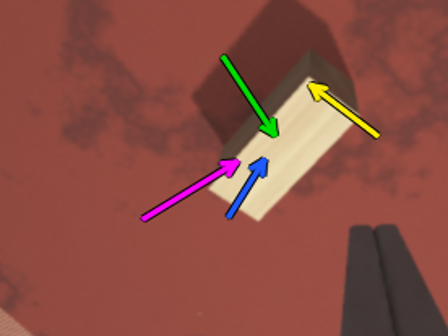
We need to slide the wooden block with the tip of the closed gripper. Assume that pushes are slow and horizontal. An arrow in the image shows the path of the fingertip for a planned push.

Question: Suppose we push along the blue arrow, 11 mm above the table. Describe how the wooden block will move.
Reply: It slides along with almost no turn.
